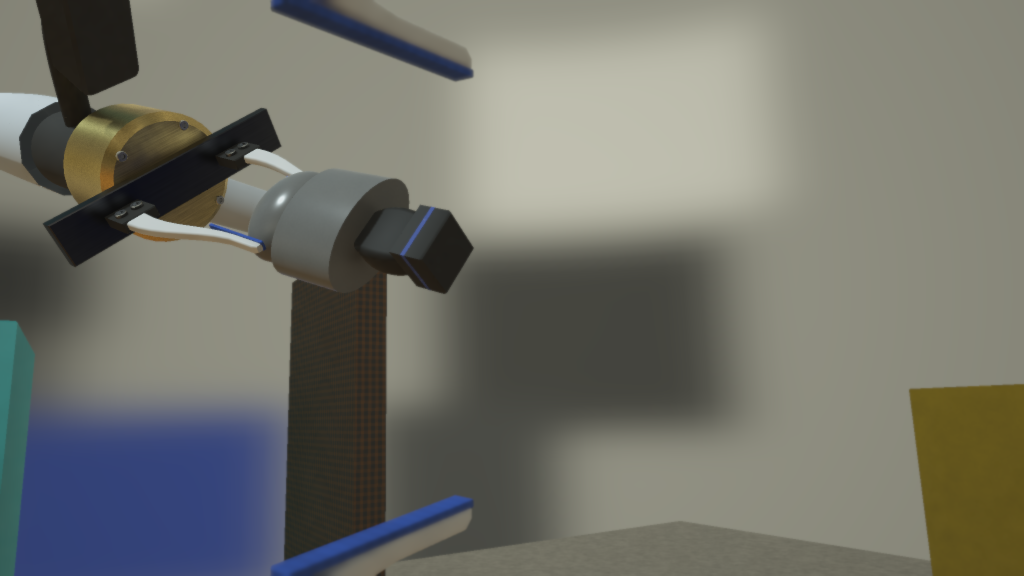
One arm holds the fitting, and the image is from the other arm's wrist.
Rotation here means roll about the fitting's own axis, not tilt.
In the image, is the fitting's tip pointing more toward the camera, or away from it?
Toward

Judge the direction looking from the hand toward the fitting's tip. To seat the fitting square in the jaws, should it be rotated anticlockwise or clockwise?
Anticlockwise
